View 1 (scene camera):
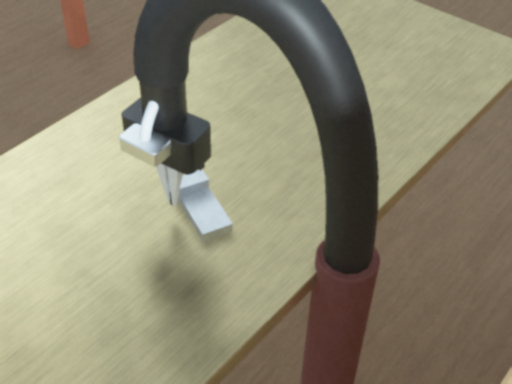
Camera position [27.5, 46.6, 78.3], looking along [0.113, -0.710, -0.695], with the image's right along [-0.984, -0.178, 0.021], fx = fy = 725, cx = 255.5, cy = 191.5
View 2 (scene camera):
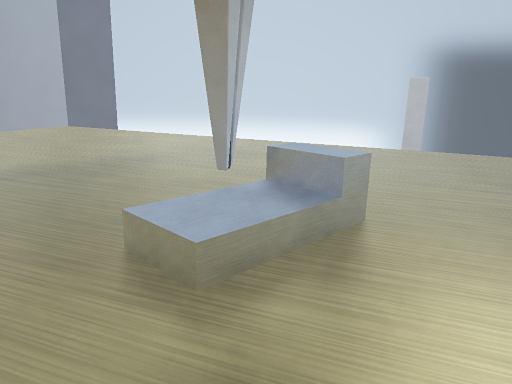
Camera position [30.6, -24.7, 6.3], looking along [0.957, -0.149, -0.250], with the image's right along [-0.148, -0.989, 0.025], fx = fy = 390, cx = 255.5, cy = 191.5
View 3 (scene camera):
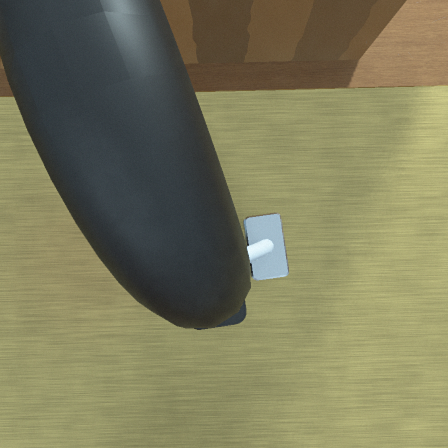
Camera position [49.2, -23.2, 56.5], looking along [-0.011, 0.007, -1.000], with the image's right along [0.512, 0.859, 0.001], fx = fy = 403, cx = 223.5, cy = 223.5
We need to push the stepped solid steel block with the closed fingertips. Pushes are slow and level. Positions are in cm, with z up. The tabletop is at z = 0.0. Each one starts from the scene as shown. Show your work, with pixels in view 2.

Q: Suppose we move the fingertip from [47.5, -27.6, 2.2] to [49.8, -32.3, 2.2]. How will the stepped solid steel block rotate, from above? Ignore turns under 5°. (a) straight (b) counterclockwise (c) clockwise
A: Center of mass: [272, 204]
Path: [263, 185] to [344, 174]
The line of the push goes through the center of mass.
That leaves almost no lever to turn it.
Answer: a

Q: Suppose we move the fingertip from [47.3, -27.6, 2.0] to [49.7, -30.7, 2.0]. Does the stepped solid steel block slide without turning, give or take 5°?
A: Center of mass: [272, 204]
Path: [263, 190] to [315, 178]
The line of the push goes through the center of mass.
That leaves almost no lever to turn it.
Answer: Yes

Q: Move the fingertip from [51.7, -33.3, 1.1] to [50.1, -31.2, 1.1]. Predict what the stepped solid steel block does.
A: Center of mass: [272, 204]
Path: [347, 185] to [319, 193]
The line of the push goes through the center of mass.
That leaves almost no lever to turn it.
Answer: It slides along with almost no turn.
